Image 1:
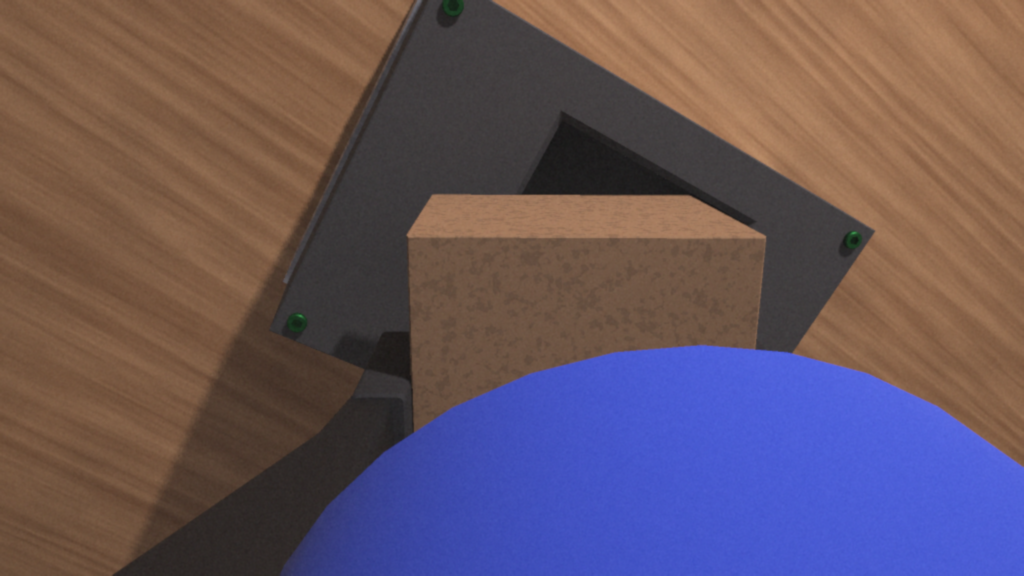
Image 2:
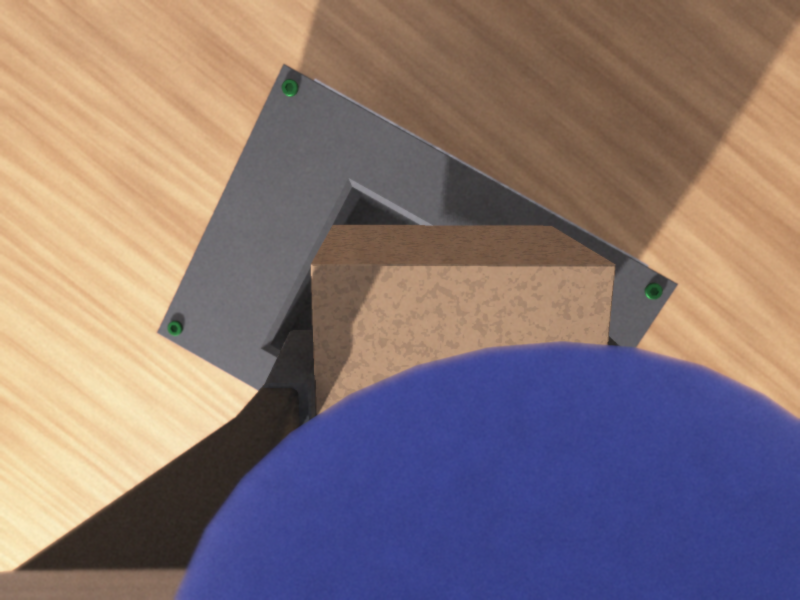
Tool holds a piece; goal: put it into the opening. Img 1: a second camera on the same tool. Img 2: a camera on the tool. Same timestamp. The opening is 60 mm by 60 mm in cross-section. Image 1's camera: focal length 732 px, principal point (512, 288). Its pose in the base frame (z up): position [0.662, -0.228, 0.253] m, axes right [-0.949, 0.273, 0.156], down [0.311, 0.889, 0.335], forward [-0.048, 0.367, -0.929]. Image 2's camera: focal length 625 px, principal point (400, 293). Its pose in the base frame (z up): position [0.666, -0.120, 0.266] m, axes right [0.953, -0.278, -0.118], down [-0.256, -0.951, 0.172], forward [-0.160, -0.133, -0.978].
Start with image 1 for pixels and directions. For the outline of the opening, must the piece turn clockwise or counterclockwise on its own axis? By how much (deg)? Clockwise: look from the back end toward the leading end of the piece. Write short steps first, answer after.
Across its leading end, its midline runs from (435, 317) to (681, 318)
Matched to the opening, that would run from (448, 261) to (663, 372)
So it's rolled about 28° counterclockwise
So: 28 degrees clockwise
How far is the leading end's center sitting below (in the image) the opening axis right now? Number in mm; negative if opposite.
1.7
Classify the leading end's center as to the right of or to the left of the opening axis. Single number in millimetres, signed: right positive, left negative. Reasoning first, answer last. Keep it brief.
Leading end at (558, 318), opening at (602, 272)
Gap along the axis ≈ 26.1 mm
Pushed straight in, it lands at (537, 281)
Its miss has a component of 64.5 px left
Scale that way ≈ 3.61 px/mm
Offset = 64.5 / 3.61 = 17.9 mm
So: -17.9
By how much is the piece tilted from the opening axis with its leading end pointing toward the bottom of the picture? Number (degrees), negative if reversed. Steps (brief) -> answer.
Leading end at (558, 318)
20 mm back along its center line: (566, 346)
If it were straight, that would be at (578, 353)
The difference has a component of 7.5 px toward the top of the picture
At about 4.33 px/mm, that's 7.5 / 4.33 = 1.7 mm
Its back end leans asin(1.7 / 20) = 5° that way, so its leading end points toward the bottom of the picture
So: 5
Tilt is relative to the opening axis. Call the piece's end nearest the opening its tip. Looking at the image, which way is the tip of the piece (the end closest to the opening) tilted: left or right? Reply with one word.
right
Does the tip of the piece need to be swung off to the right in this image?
No.
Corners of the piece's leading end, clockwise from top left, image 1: (432, 194), (689, 195), (673, 430), (437, 431)
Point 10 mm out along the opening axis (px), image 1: (612, 284)
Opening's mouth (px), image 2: (388, 314)
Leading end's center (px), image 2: (439, 329)
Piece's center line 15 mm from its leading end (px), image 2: (444, 347)
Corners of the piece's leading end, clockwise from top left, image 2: (332, 224), (551, 225), (537, 424), (337, 424)
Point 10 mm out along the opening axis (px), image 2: (384, 321)
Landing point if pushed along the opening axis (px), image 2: (444, 310)
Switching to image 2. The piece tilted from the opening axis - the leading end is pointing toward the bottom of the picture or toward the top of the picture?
Up
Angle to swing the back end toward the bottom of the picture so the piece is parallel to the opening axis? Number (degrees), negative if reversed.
-5
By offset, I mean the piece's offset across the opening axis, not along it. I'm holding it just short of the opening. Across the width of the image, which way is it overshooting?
To the right.
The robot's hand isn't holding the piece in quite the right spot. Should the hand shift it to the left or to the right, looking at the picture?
It should shift it to the left.
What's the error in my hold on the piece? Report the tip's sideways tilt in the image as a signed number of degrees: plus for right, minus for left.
-8°
